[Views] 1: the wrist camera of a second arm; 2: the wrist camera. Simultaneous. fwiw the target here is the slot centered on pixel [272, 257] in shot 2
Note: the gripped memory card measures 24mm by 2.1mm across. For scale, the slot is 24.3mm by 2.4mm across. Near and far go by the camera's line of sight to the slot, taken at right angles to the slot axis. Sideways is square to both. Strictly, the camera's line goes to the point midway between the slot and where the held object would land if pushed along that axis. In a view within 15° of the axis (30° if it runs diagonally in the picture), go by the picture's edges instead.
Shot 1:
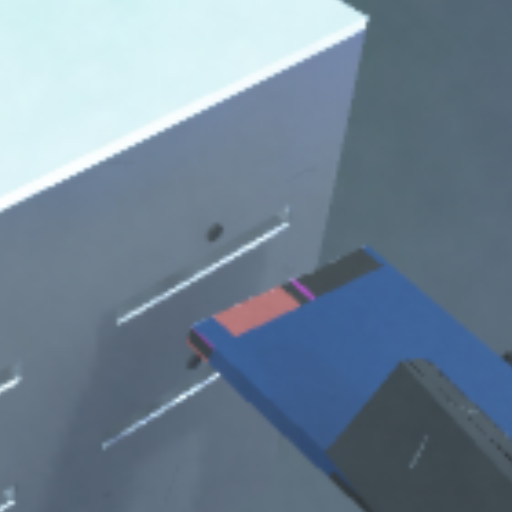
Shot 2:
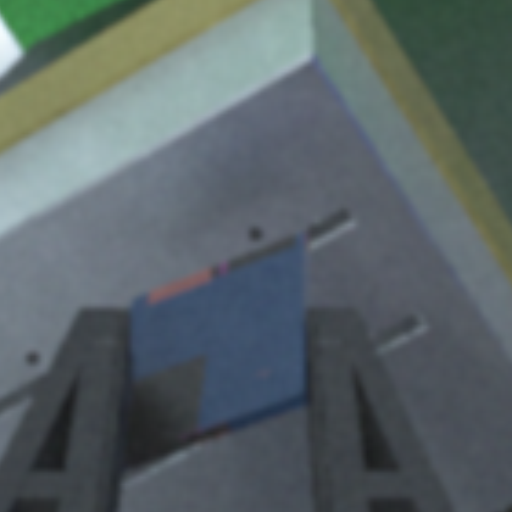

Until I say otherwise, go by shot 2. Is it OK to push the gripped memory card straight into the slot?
No. Tilt the gripped memory card's rear end 4° closer to the camera, pivoting on its leading end. Turn it 7° counterclockwise, as seen from its rear end. Shift the gripped memory card 6.6 mm right and 3.6 mm farther from the camera. Then push it straight in.
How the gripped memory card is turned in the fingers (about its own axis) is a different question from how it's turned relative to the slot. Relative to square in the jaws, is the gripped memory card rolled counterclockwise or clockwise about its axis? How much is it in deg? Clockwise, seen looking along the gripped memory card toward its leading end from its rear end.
counterclockwise, 26°
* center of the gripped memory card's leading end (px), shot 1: x=280, y=290
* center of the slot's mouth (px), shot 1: x=208, y=262
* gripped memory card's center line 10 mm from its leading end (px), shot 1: x=354, y=357
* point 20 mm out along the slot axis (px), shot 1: x=353, y=374
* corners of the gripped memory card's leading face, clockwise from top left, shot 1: x=190, y=324, x=366, y=244, x=360, y=260, x=185, y=341
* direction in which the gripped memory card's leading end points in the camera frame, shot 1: [-0.63, -0.53, 0.57]
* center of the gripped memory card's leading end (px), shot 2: x=220, y=270
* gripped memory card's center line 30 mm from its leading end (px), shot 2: x=203, y=424
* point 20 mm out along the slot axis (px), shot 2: x=269, y=333
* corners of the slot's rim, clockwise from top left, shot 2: x=192, y=292, x=345, y=207, x=354, y=221, x=201, y=305
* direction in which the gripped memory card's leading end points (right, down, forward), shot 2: [0.04, -0.39, 0.92]
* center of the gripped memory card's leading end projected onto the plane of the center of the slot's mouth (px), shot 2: x=225, y=229
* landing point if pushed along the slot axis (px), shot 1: x=193, y=224
